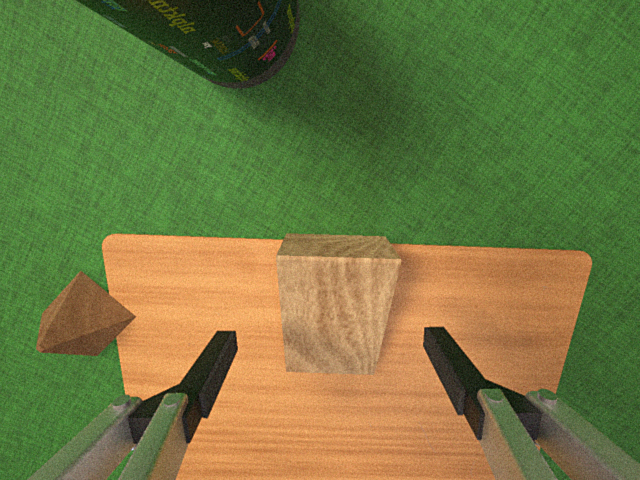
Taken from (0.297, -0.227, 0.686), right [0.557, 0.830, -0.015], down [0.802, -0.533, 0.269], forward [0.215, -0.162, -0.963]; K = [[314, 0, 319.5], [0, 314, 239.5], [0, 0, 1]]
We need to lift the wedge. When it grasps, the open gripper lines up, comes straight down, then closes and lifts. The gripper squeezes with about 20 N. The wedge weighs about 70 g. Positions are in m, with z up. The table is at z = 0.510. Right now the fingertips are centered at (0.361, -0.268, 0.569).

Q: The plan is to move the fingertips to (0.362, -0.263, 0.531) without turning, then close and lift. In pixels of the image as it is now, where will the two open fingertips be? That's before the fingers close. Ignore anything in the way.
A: (263, 296) and (410, 293)

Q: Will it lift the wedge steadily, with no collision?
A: Yes
